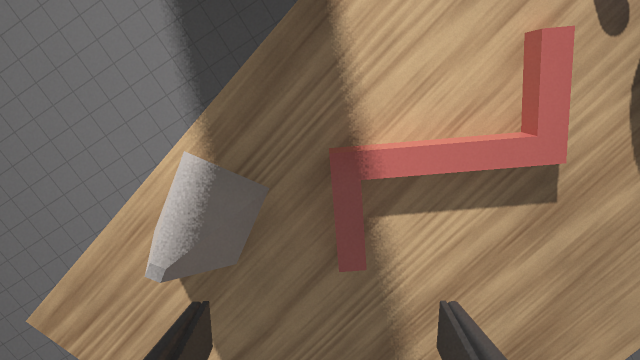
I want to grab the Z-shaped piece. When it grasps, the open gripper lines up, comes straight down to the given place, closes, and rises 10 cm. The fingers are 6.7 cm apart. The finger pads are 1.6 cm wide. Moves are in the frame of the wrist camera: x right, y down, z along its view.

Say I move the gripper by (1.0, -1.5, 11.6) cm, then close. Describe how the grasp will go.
It's held firmly, and lifts cleanly.

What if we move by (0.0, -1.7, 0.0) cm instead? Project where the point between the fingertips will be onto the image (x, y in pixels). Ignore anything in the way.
(324, 265)

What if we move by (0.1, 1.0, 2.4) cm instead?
(326, 328)

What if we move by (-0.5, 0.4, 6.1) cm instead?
(311, 283)
